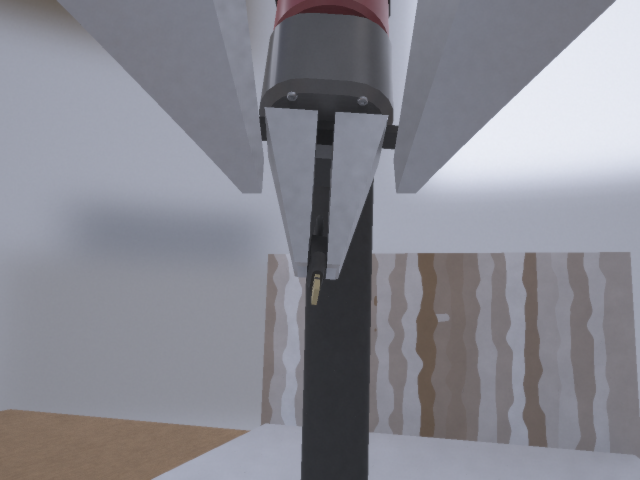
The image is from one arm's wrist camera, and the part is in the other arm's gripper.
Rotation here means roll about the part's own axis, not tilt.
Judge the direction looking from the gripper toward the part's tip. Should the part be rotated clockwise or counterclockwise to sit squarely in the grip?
clockwise

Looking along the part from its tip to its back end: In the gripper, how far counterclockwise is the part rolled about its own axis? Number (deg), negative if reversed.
-7

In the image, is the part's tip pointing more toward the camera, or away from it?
toward
